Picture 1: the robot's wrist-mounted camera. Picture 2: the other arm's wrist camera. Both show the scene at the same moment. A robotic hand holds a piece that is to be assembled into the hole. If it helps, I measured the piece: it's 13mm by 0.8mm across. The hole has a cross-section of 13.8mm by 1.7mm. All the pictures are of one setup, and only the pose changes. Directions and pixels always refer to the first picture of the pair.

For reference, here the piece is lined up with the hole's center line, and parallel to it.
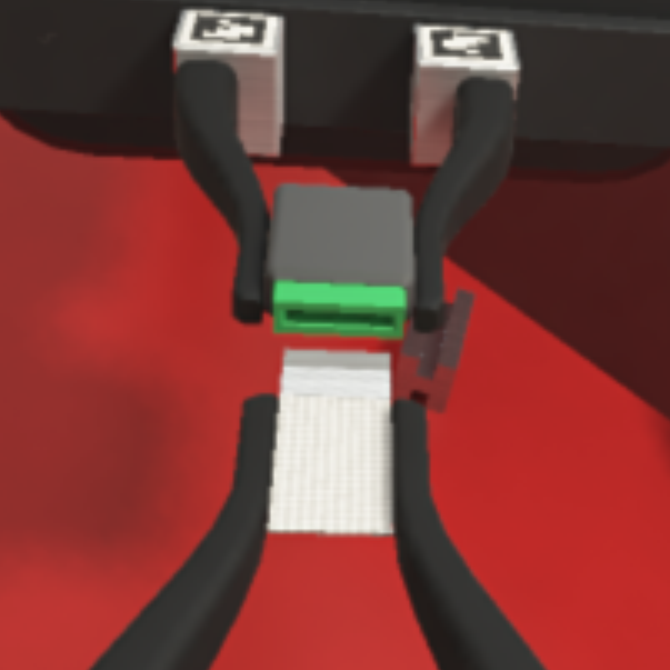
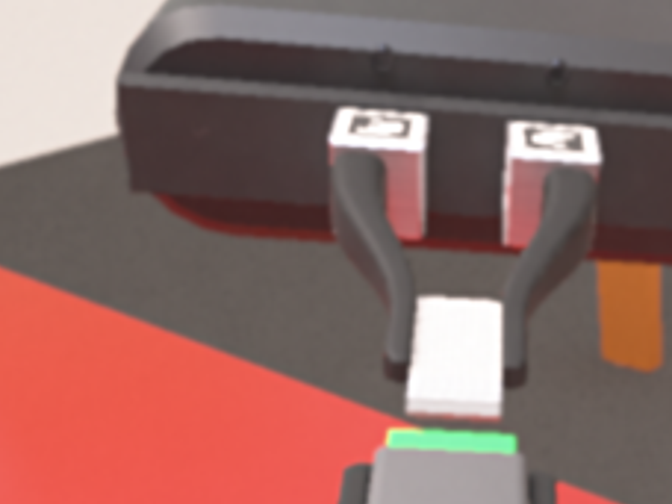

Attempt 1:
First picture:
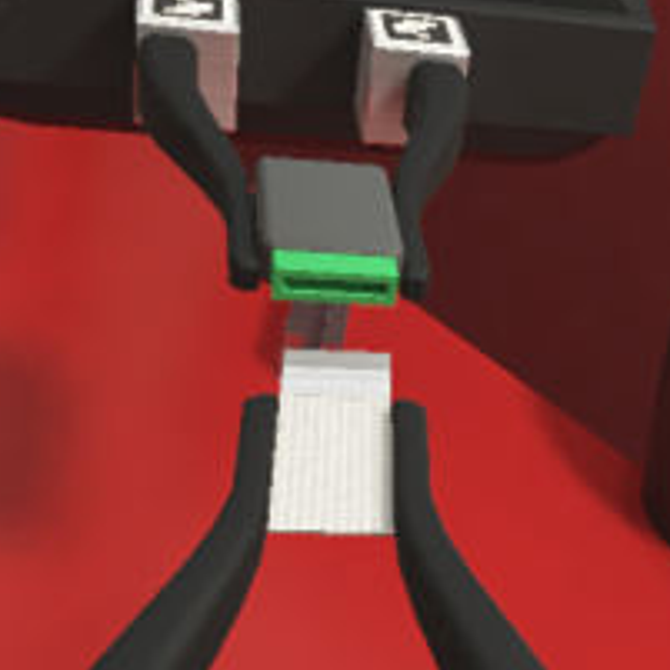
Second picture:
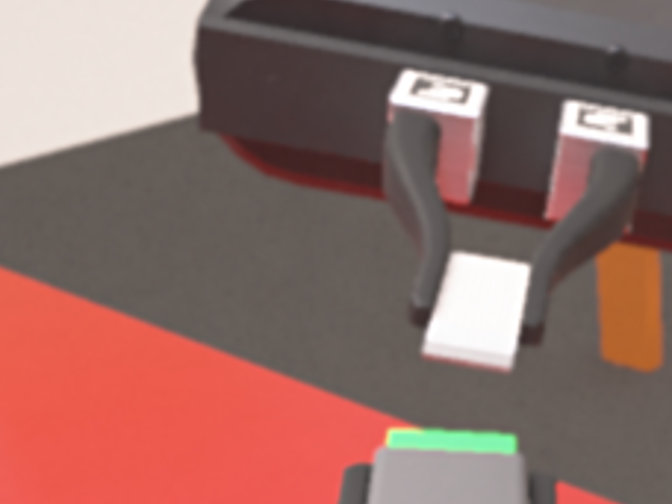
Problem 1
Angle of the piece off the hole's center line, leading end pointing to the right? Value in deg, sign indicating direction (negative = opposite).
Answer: +5.5

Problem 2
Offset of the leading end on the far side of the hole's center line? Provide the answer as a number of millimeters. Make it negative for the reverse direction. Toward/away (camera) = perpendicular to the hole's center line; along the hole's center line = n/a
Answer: -2.3

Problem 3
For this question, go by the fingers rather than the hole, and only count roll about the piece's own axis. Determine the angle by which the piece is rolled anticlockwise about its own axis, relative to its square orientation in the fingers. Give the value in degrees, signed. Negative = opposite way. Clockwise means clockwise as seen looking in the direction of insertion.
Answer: 0.0

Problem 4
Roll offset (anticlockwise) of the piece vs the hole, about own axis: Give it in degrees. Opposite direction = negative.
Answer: +4.1
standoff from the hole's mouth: 19.9 mm

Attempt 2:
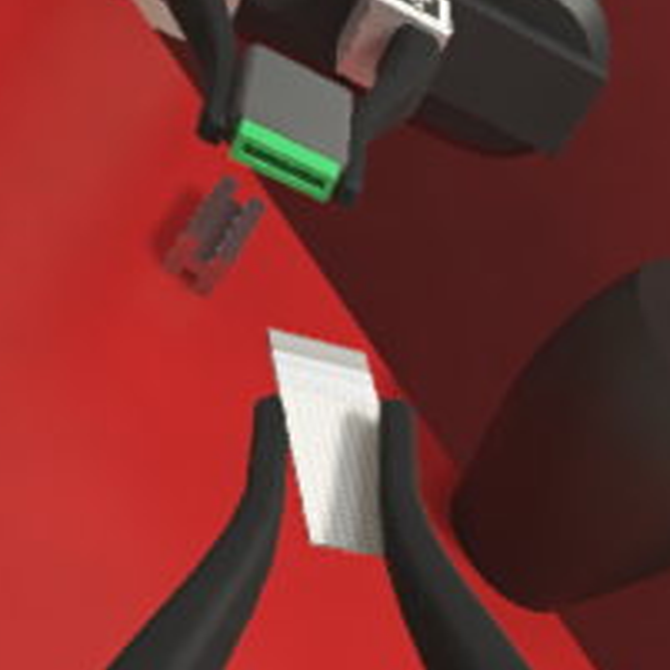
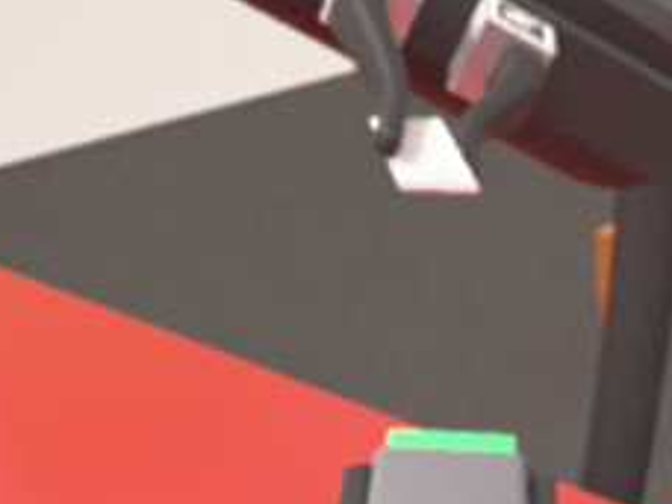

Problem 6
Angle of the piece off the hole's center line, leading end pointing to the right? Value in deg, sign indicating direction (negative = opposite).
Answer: -12.1

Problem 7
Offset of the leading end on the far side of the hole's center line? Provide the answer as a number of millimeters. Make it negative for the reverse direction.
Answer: -9.1

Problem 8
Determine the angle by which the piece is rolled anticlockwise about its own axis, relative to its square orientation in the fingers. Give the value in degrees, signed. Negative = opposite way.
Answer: -23.2

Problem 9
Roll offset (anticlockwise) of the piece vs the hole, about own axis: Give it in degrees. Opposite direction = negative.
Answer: +1.6
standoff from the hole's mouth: 61.5 mm
